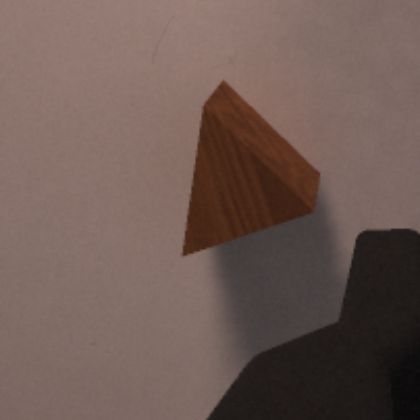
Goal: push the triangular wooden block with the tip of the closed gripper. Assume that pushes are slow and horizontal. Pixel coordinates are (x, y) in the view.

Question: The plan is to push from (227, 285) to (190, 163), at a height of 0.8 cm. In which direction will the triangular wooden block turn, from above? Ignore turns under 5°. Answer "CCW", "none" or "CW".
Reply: CW

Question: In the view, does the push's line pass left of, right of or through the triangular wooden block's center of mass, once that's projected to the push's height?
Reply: Left of it

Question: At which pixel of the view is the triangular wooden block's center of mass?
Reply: (241, 172)
